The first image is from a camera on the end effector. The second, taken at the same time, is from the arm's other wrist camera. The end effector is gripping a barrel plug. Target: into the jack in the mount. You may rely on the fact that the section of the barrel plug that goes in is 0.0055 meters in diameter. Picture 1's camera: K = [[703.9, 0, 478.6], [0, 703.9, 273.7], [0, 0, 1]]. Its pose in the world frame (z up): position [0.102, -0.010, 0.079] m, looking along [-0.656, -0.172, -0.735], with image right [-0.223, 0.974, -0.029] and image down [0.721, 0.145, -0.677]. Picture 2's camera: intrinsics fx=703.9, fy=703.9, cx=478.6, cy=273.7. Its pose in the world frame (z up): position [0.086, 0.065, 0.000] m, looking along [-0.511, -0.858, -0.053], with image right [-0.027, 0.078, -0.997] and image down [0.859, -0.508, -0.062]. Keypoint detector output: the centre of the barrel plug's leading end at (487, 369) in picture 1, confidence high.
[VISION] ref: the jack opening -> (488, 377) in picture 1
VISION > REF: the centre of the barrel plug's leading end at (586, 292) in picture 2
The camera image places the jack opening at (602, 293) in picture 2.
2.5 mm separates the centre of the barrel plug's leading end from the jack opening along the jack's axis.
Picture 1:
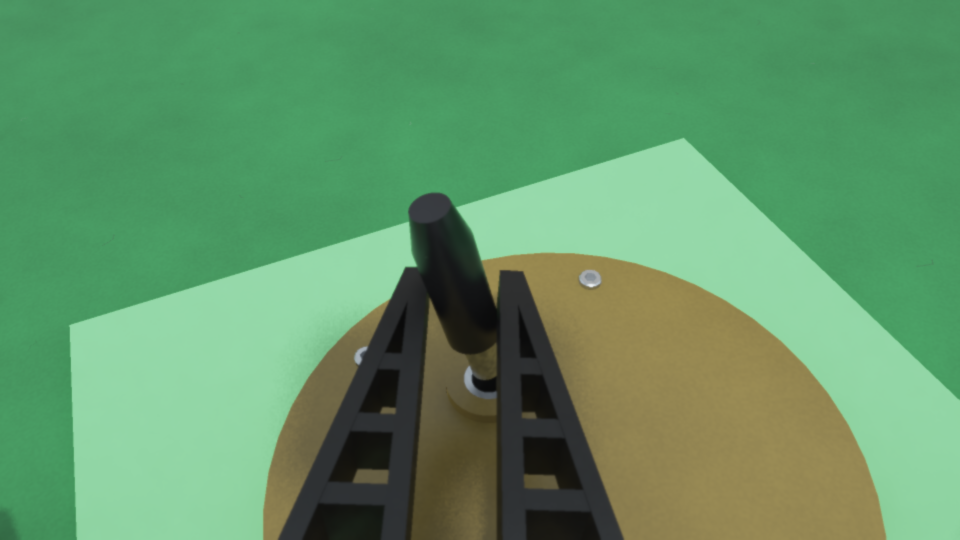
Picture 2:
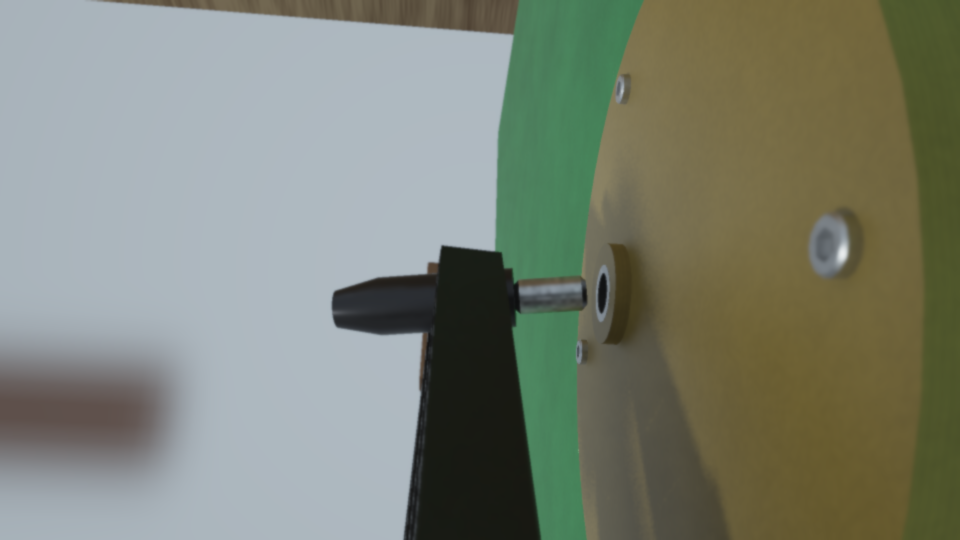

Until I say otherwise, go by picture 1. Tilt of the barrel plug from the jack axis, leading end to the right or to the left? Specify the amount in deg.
10° right
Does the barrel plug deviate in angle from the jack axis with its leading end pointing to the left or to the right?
right
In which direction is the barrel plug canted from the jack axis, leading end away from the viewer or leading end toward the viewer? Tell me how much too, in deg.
0°
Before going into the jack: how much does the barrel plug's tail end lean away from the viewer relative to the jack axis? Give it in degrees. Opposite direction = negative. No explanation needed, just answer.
0
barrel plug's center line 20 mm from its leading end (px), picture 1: (461, 296)
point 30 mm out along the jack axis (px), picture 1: (485, 261)
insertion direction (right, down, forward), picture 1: [0.03, 0.68, 0.74]
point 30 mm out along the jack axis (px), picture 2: (406, 281)
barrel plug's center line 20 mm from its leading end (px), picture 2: (456, 301)
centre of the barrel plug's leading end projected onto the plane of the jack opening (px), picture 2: (602, 293)
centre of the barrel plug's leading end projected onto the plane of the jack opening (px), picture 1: (487, 377)
